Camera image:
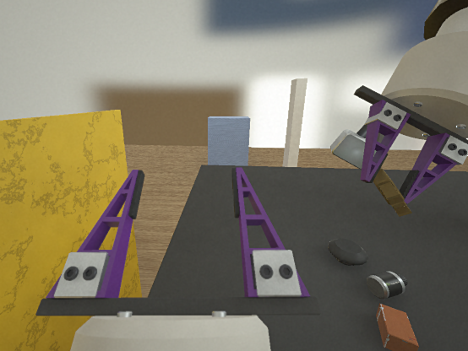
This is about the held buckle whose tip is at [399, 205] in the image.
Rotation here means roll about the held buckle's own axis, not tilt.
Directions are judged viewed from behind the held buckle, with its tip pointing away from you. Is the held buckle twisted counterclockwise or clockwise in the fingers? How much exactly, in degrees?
Counterclockwise, 23.5°
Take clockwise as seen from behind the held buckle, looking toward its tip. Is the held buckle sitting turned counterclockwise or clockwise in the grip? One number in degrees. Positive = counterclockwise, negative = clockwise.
+23.5
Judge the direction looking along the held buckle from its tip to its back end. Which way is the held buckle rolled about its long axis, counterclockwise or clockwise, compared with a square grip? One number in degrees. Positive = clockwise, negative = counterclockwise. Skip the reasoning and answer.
+23.5
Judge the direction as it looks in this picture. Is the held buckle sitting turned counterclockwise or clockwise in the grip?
Clockwise
